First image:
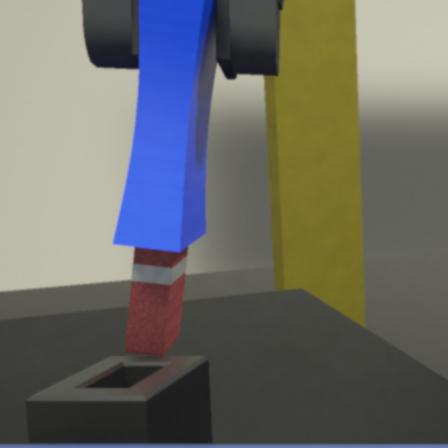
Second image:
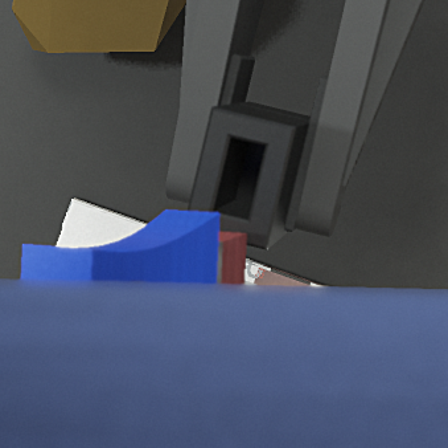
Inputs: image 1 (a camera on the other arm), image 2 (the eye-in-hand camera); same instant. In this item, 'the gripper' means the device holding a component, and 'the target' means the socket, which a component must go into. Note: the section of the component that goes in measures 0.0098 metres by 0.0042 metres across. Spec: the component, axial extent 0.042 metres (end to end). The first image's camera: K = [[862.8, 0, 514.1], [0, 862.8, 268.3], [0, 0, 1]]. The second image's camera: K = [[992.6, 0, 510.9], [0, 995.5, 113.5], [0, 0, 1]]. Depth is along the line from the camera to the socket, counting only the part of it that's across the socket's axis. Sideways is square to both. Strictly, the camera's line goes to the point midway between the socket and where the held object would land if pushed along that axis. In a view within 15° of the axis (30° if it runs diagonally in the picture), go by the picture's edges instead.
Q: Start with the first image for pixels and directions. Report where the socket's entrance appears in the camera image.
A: (125, 374)
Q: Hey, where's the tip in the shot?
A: (153, 344)
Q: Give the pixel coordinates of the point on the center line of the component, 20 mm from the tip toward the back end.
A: (169, 179)
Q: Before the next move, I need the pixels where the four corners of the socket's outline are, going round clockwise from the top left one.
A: (77, 387), (124, 362), (167, 362), (126, 387)
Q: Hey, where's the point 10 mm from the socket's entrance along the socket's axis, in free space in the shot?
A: (119, 281)
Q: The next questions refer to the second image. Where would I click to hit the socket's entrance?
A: (238, 178)
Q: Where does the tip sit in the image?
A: (231, 267)
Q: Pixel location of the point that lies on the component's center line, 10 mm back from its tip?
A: (200, 281)
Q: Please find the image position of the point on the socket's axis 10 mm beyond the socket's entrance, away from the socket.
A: (219, 187)
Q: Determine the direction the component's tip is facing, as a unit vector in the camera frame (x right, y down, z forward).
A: [0.11, -0.01, 0.99]
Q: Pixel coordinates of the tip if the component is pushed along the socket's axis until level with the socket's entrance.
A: (232, 266)
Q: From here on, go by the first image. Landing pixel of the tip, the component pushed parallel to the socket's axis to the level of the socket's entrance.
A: (153, 349)
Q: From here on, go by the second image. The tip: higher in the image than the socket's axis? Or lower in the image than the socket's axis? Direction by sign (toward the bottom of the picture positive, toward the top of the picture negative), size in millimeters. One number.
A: 12.0
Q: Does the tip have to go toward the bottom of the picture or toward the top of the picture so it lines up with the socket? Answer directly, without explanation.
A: up
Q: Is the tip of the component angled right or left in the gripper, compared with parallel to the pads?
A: right
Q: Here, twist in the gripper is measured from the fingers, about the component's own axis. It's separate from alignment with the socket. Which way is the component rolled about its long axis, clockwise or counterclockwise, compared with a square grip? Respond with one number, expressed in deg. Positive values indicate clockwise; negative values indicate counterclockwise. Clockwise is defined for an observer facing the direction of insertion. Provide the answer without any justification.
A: 1
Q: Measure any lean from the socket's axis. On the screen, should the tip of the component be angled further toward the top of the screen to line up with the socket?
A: Yes
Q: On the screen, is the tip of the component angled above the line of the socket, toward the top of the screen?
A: No
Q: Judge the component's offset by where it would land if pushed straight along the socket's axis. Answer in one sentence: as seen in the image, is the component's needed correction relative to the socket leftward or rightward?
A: Its needed correction is rightward.
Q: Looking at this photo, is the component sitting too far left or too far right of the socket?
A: It's sitting too far left.
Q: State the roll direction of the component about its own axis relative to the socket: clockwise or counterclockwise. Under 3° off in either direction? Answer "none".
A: counterclockwise
